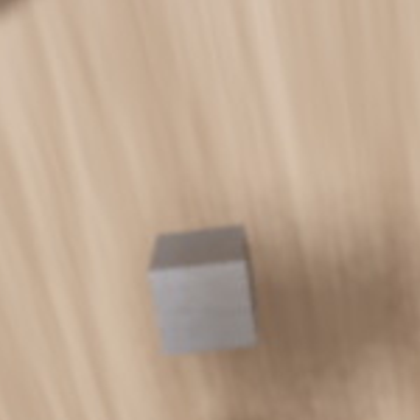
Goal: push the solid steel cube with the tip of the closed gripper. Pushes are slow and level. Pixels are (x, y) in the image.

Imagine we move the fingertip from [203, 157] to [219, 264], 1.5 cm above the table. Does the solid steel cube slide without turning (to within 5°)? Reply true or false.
false
